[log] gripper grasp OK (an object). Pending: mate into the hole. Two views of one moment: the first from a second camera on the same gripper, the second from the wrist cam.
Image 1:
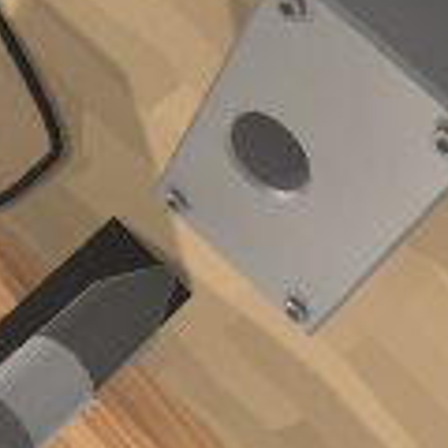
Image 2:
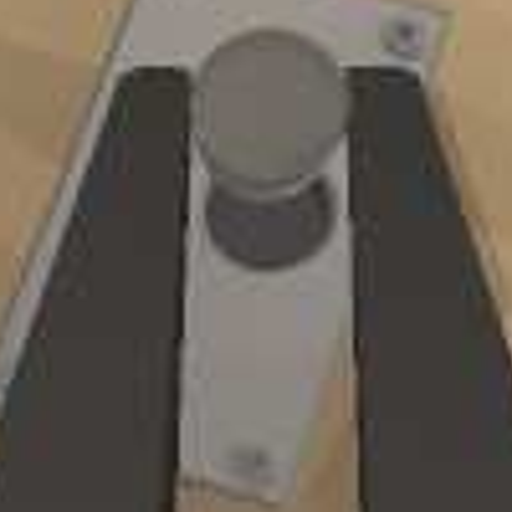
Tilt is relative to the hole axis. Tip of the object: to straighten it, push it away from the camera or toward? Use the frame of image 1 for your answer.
Toward
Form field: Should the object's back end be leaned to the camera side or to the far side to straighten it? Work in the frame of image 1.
The back end should be leaned 3° to the far side.
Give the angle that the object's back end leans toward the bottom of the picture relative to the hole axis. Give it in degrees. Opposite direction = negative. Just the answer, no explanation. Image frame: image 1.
-2
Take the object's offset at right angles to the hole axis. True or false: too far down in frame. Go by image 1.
True
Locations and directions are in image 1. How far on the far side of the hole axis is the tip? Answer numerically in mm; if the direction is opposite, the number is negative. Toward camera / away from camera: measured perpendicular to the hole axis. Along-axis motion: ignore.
2.9
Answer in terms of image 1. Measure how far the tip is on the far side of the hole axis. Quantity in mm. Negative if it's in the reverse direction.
2.9
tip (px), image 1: [167, 273]
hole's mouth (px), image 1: [265, 155]
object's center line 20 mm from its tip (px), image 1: [88, 346]
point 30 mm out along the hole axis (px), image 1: [159, 257]
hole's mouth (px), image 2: [268, 210]
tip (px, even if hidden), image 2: [261, 152]
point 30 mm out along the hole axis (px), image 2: [272, 184]
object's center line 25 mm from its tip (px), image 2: [264, 133]
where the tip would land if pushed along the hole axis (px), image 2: [258, 182]
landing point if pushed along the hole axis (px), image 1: [269, 174]
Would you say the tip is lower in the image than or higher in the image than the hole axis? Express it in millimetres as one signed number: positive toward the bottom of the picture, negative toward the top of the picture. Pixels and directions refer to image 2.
-3.8
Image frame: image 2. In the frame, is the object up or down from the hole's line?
It's up from the line in the frame.
